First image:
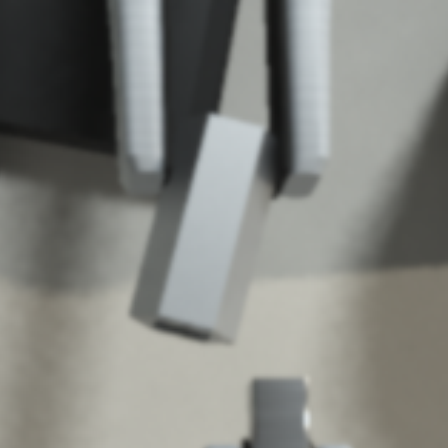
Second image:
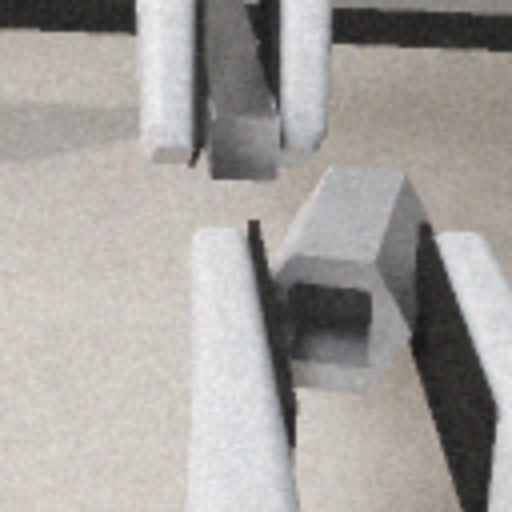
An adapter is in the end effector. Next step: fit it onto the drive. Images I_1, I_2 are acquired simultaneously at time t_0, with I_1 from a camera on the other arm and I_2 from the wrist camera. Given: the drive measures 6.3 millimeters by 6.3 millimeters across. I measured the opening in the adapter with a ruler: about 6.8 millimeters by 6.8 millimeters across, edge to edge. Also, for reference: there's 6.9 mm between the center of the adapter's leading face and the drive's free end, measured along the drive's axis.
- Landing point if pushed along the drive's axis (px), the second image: [355, 199]
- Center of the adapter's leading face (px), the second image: [365, 227]
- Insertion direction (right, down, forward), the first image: [0.00, 0.97, -0.23]
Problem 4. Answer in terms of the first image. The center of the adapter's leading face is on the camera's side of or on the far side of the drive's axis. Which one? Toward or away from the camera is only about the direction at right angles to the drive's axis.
Far side
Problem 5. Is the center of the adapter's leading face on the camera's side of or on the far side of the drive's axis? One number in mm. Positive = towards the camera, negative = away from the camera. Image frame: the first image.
-3.6
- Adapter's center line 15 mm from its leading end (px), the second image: [344, 282]
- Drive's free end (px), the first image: [277, 382]
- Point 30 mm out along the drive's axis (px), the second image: [277, 277]
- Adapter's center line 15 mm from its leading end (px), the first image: [211, 212]
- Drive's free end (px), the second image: [245, 149]
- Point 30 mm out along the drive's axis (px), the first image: [270, 135]
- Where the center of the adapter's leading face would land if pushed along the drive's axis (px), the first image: [181, 388]
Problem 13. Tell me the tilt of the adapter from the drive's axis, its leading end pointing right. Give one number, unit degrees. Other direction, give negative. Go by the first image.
-15
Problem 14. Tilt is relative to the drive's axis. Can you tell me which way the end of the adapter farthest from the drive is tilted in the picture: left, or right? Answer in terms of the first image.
Right
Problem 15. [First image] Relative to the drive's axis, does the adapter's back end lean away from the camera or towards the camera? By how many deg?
1 degree towards
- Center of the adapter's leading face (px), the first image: [181, 331]
